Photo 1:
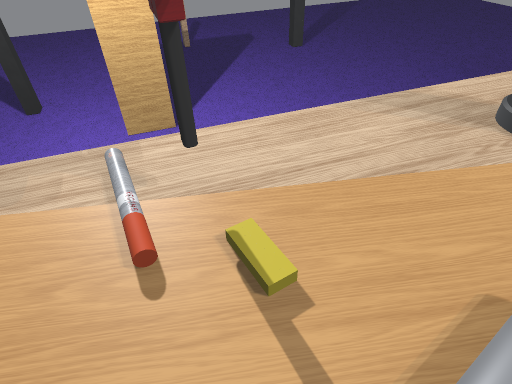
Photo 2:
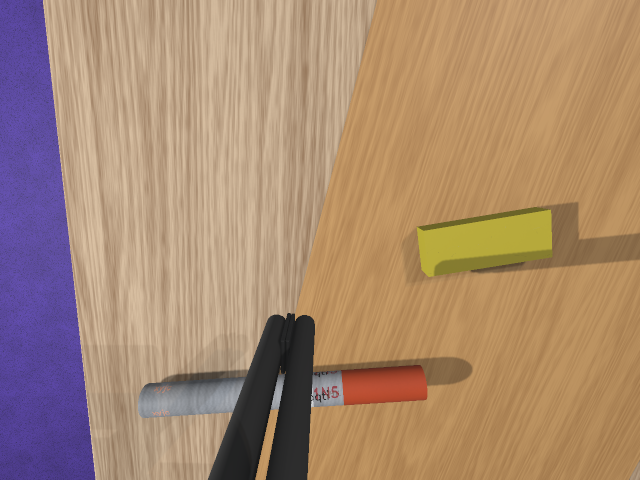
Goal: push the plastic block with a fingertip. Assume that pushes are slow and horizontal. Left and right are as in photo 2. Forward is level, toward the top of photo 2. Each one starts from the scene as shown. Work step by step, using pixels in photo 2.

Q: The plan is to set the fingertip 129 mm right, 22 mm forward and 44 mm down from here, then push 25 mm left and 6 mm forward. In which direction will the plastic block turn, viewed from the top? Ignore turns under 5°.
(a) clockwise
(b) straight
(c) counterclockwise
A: Center of mass: (482, 241)
Path: (579, 239) to (527, 226)
Looking along the push, its line passes 12 mm right of the center of mass.
Pushing on the right turns it counterclockwise.
Answer: c

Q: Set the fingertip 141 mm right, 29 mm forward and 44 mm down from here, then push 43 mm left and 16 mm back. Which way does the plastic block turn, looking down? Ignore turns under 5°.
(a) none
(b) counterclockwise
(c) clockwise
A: Center of mass: (482, 241)
Path: (608, 223) to (510, 258)
Looking along the push, its line passes 12 mm left of the center of mass.
Pushing on the left turns it clockwise.
Answer: c
